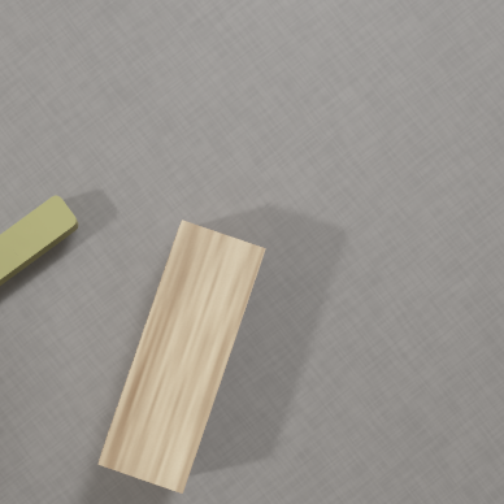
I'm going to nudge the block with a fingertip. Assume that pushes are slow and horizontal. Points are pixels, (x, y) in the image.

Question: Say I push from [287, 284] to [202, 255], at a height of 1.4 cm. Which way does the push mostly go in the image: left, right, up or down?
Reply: left

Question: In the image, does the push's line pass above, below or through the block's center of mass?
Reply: Above it

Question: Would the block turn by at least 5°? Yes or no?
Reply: Yes
